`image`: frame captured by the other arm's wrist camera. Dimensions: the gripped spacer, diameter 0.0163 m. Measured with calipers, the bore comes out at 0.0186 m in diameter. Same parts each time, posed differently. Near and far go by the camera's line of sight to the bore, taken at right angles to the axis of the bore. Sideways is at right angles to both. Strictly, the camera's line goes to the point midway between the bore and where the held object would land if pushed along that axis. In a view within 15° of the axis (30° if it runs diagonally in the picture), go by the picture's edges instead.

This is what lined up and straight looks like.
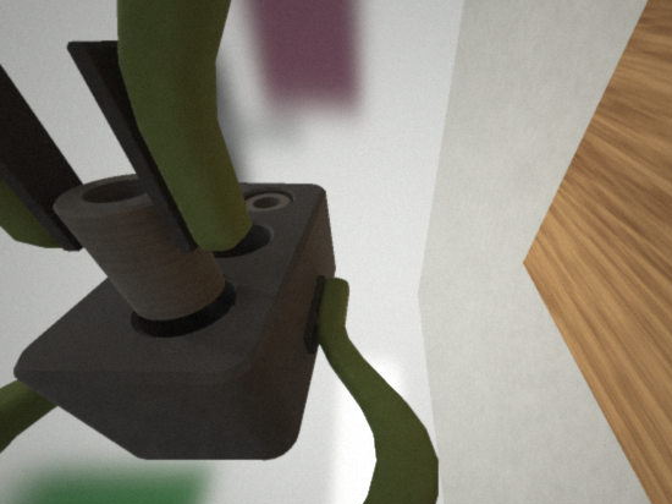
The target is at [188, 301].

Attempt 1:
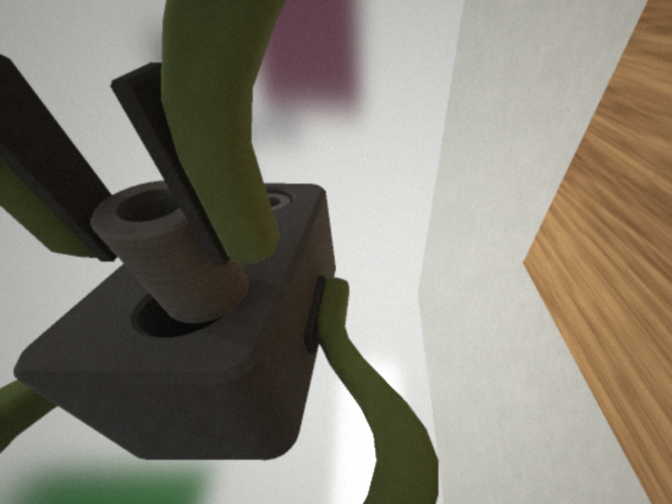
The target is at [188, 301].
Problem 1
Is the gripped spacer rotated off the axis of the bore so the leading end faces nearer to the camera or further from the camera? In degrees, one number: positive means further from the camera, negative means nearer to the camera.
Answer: +7
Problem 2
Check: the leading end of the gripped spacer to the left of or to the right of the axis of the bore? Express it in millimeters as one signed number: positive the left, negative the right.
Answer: -4.2
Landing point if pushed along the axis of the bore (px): [210, 296]
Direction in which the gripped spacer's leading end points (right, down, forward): [-0.04, 0.64, 0.77]

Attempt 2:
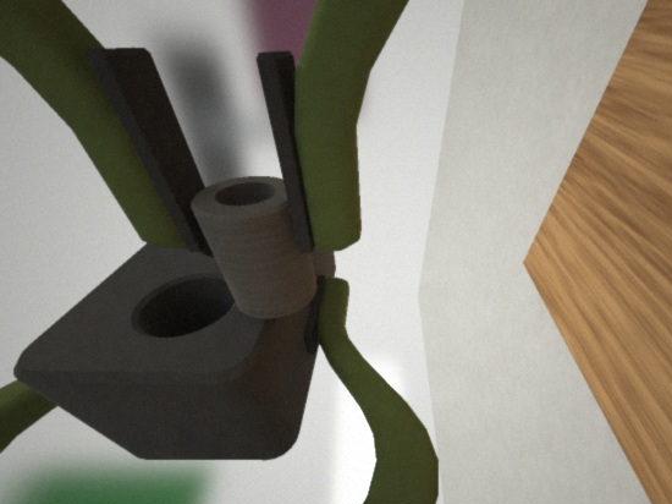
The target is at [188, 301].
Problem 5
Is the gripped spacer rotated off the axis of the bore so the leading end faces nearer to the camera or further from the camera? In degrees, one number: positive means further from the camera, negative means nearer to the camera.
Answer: 0
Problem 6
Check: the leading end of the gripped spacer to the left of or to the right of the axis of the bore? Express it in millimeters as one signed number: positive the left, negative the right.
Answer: -16.4
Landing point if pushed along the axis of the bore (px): [280, 298]
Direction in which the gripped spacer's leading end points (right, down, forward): [-0.02, 0.73, 0.68]

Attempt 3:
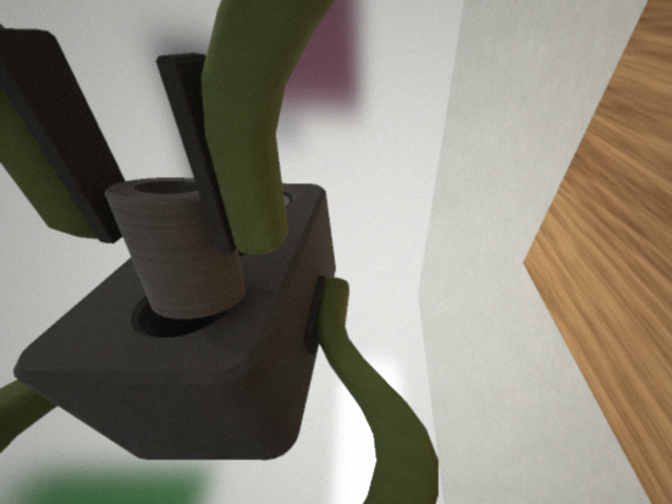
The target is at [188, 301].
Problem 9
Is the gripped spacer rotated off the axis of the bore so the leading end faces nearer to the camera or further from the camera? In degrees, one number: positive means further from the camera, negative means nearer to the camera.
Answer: -4
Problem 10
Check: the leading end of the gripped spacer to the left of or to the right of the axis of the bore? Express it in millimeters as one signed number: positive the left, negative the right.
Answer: -2.7
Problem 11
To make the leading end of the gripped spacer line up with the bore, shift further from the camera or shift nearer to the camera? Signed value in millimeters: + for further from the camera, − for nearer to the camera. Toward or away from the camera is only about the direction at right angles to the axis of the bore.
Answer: +3.8
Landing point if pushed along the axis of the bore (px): [207, 305]
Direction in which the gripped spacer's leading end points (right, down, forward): [-0.10, 0.84, 0.53]

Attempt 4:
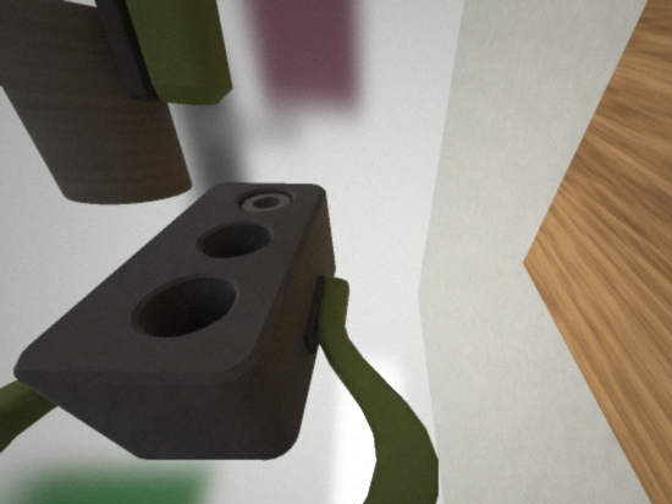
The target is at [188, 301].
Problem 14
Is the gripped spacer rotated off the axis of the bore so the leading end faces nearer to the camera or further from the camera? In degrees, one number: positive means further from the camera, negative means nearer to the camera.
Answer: -2
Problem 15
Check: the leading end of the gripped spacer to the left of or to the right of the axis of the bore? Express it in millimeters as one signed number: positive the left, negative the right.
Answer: -1.8
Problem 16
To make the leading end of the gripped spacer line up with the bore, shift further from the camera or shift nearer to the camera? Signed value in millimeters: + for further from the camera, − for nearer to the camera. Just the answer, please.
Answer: -0.4
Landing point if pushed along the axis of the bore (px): [196, 296]
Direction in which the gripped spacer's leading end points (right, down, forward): [-0.08, 0.80, 0.59]

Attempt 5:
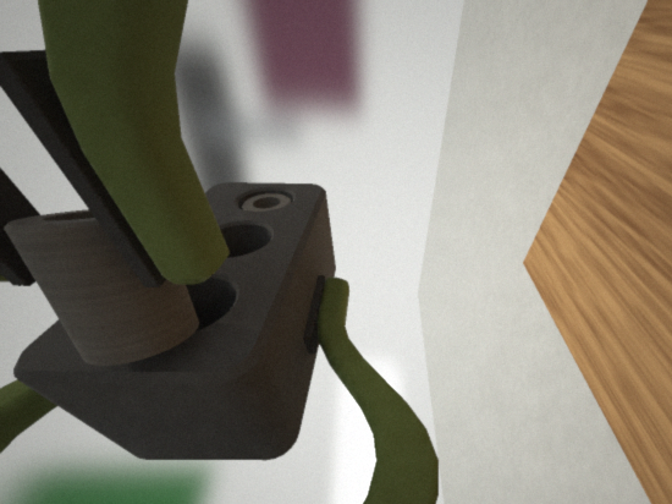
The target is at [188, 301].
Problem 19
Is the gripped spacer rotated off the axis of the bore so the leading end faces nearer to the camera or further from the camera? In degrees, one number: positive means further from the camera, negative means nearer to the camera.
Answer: -13
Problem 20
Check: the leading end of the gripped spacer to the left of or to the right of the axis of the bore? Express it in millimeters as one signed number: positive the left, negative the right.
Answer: +8.8
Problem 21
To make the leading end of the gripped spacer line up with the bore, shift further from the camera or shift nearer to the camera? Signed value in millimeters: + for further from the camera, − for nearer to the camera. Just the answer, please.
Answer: +7.7
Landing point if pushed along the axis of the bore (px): [153, 345]
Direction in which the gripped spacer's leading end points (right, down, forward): [0.02, 0.90, 0.44]

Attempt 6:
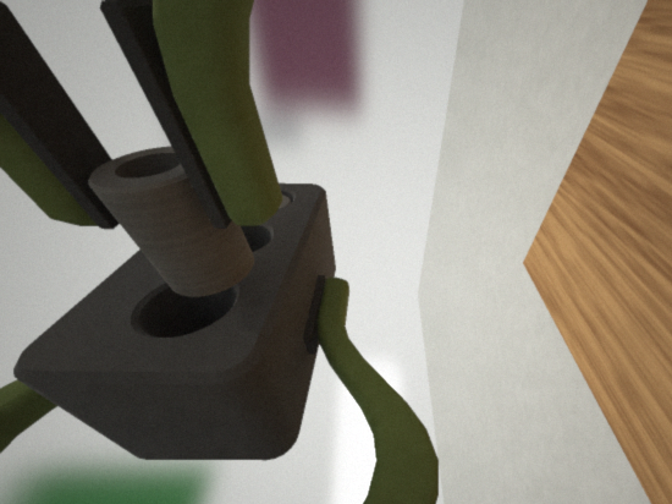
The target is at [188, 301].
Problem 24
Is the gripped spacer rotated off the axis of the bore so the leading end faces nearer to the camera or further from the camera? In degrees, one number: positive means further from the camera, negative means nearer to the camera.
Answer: +2
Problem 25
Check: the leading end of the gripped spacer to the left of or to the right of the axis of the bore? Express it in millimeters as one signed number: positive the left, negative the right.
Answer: -7.0
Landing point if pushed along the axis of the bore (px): [224, 291]
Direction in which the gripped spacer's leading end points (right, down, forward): [0.02, 0.68, 0.74]

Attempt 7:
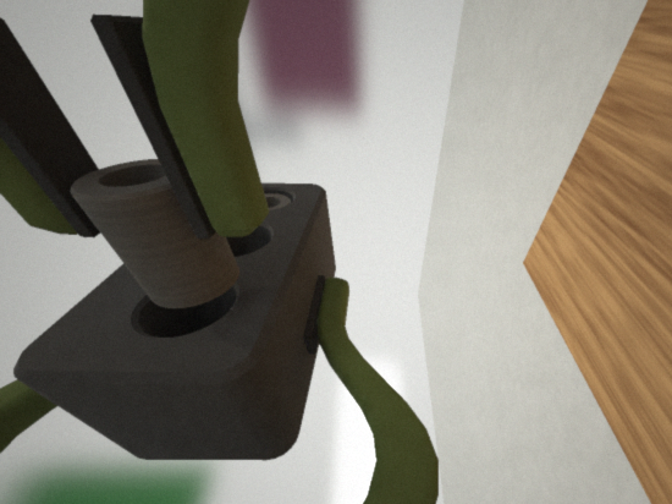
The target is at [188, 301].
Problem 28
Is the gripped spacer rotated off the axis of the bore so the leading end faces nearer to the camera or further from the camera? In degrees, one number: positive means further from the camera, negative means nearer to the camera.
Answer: 0
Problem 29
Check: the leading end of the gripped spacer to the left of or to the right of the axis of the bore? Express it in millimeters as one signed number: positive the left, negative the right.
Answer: -3.3
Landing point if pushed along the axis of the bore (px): [206, 298]
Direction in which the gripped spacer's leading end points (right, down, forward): [-0.01, 0.73, 0.68]
